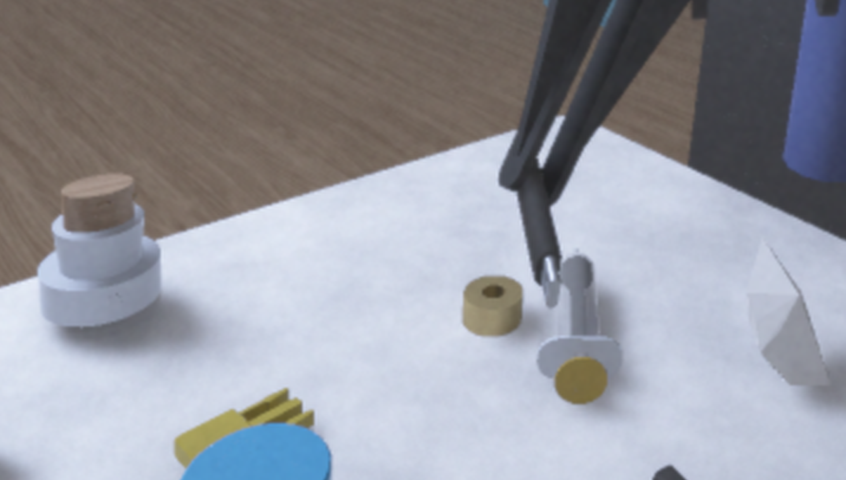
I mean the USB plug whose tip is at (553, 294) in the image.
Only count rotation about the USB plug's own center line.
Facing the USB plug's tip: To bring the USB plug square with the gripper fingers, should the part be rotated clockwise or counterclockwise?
clockwise
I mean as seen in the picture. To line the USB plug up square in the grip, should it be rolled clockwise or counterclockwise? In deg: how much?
31° clockwise
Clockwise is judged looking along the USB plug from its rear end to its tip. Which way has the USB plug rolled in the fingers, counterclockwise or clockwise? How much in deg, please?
31° clockwise
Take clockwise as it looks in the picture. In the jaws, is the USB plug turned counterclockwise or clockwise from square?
counterclockwise
